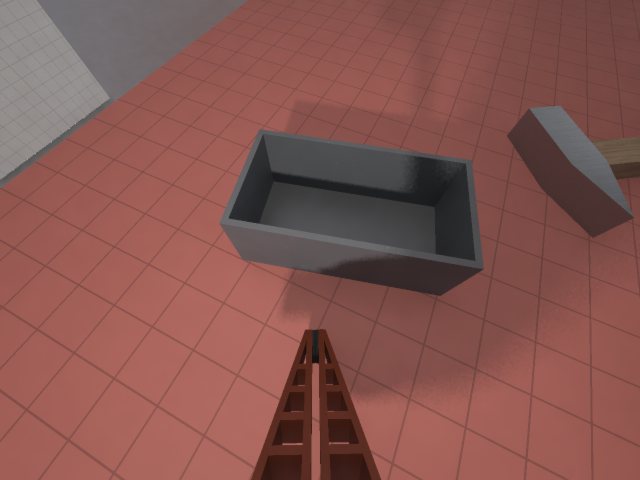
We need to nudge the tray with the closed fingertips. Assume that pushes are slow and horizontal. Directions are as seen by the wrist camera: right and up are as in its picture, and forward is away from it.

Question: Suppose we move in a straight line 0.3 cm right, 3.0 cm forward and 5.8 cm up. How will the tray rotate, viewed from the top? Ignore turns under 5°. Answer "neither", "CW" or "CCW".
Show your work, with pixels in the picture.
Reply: The push goes from (315, 333) to (320, 241).
In the picture, it goes mostly up.
The center of mass is at (349, 217). Projected to the push's height, it's at (347, 226).
The push's line passes left of the center of mass.
Pushing up, left of the center of mass, turns it clockwise.
Answer: CW
